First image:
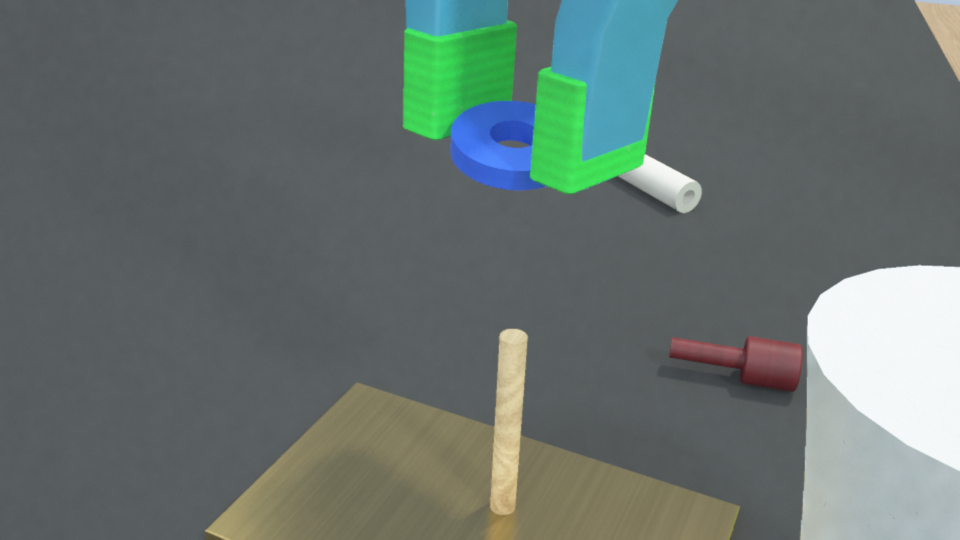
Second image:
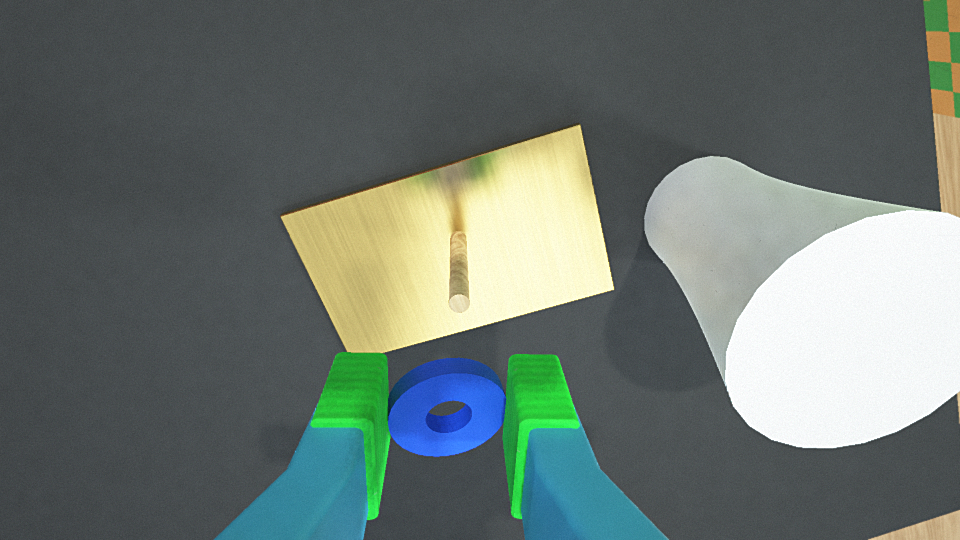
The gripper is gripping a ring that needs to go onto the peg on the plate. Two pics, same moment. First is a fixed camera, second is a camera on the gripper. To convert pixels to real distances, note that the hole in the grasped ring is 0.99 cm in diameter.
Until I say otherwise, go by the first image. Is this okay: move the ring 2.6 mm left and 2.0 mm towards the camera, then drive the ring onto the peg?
No. That move goes the wrong way. Swing the ring's rear end 12 degrees away from the camera, pivoting on its leading end. Shift the ring 2.6 mm right and 2.0 mm towards the camera. Then slide it straight on.
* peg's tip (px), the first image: (513, 336)
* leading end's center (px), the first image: (512, 154)
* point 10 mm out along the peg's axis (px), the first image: (516, 297)
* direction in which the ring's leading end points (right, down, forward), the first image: [-0.06, 0.75, 0.66]
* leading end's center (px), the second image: (445, 400)
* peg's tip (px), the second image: (459, 303)
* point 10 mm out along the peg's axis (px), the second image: (459, 321)
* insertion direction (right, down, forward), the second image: [-0.04, -0.43, 0.90]
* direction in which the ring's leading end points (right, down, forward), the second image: [-0.20, -0.55, 0.81]
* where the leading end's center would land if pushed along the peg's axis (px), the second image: (448, 304)
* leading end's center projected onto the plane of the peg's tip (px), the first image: (502, 330)
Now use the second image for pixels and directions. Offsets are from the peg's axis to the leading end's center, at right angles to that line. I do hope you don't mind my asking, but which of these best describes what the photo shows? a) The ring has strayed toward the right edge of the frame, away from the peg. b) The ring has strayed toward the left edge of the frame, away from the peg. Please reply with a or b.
b
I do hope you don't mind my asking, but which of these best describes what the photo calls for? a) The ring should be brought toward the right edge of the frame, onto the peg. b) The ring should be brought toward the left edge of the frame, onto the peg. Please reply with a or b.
a
